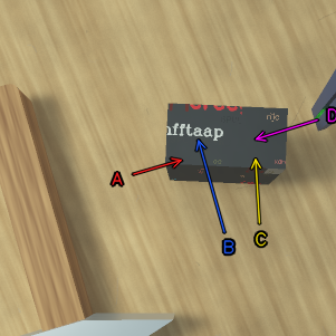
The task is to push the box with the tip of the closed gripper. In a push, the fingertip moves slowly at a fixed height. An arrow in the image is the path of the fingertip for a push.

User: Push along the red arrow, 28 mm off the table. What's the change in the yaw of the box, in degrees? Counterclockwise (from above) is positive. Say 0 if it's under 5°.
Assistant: 0
